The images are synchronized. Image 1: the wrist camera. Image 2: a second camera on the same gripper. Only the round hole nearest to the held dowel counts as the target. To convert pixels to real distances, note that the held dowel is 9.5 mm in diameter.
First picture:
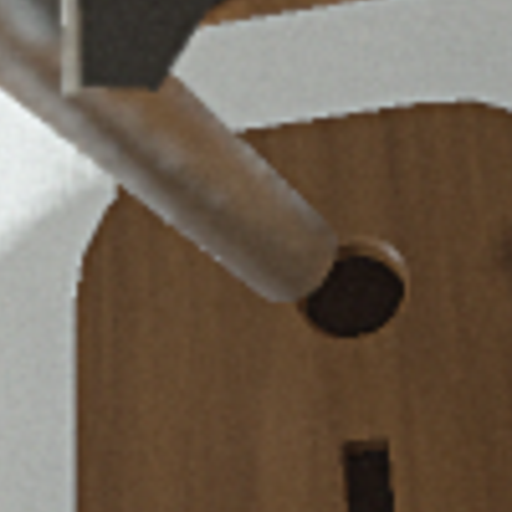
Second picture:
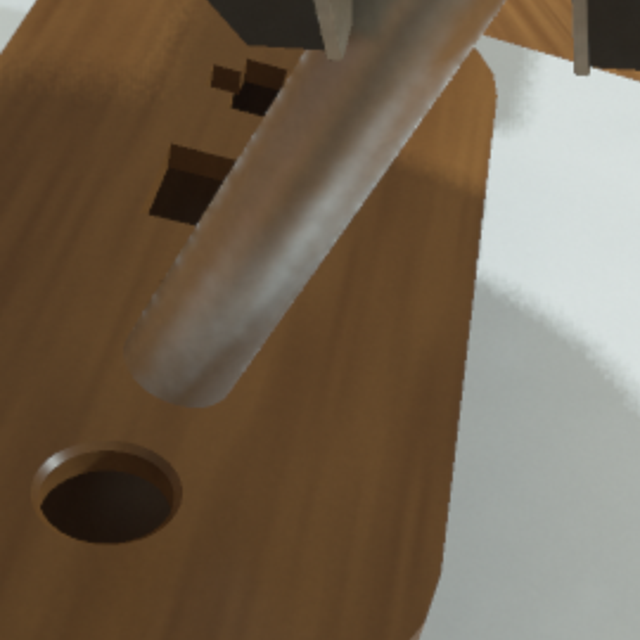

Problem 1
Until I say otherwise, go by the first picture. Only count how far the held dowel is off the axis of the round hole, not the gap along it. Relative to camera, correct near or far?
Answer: Far

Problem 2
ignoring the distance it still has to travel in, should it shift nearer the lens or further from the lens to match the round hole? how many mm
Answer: further from the lens, 2.4 mm

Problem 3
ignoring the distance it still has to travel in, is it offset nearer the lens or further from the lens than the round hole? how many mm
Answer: nearer the lens, 2.4 mm

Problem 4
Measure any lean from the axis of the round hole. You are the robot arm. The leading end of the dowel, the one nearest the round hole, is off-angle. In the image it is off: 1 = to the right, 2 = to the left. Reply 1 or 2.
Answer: 1

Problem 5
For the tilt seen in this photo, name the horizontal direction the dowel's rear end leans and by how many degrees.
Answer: Left, 17°

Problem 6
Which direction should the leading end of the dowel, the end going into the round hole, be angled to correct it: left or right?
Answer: left

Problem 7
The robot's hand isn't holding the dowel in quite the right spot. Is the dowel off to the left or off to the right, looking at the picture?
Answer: It's off to the left.

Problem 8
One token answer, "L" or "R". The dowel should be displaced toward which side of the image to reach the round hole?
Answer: R

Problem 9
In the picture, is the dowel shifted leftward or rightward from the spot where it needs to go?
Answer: It's shifted leftward.
